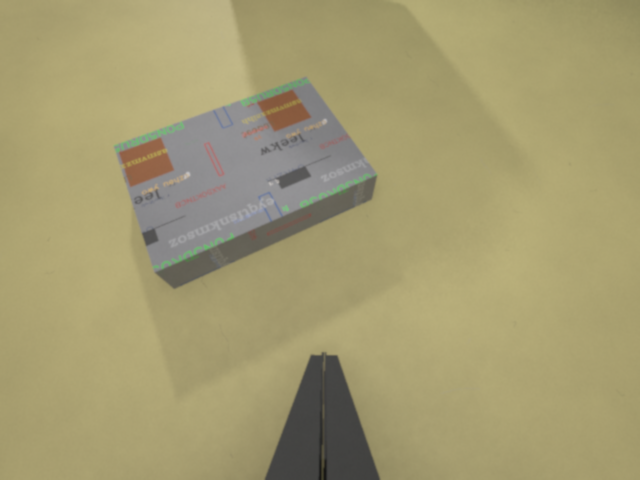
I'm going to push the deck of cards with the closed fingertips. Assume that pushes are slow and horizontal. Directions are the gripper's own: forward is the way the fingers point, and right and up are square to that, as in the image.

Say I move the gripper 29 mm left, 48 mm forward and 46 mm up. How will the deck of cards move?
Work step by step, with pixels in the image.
The push goes from (323, 367) to (257, 198).
In the image, it goes mostly up.
The center of mass is at (246, 173).
The push's line passes through the center of mass.
Pushing up, through the center of mass, slides it with almost no turn.
Answer: It slides along with almost no turn.
